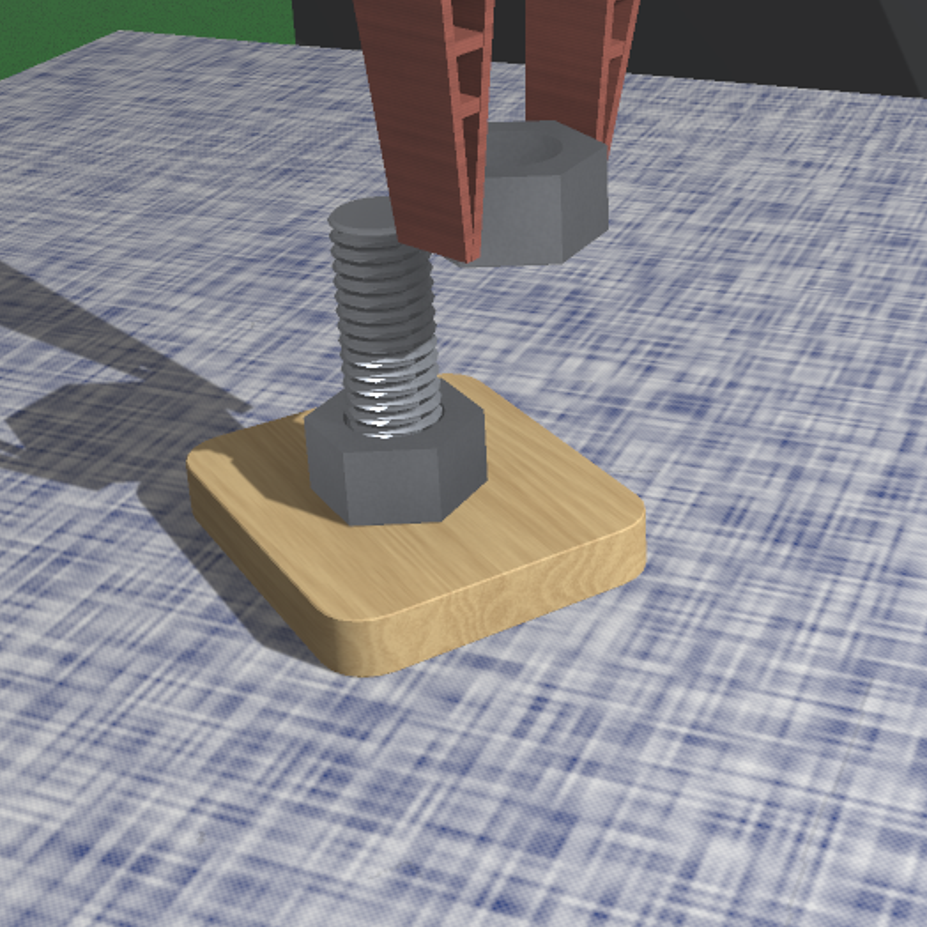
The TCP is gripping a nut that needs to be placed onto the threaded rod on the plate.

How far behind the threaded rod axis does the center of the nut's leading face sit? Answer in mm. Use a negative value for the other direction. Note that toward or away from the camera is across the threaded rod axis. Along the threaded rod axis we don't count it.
-16.6

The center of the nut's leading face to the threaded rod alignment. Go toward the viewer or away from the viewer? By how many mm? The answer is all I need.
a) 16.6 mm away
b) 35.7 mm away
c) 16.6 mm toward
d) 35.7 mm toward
a

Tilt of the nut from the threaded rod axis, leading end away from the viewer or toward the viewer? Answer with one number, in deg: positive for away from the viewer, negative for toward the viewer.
0

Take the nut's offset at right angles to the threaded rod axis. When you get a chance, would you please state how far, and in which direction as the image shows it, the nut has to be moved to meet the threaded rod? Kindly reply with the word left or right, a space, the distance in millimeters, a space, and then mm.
left 24.8 mm

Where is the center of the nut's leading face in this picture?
(510, 234)

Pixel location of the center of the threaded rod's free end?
(378, 212)

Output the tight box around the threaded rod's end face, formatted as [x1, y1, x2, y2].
[331, 196, 424, 229]

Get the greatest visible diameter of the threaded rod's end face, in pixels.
93 px

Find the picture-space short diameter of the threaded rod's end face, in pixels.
32 px

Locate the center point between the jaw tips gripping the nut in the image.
(503, 217)

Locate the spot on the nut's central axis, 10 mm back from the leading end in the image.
(508, 184)

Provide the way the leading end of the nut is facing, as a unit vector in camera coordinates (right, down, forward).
[0.02, 0.91, 0.41]

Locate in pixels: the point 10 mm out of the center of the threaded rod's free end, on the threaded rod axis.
(374, 163)

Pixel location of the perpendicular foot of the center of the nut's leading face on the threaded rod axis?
(378, 211)

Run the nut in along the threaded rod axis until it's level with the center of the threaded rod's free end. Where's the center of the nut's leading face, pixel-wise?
(510, 235)

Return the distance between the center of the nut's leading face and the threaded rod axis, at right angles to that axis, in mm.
29.9 mm
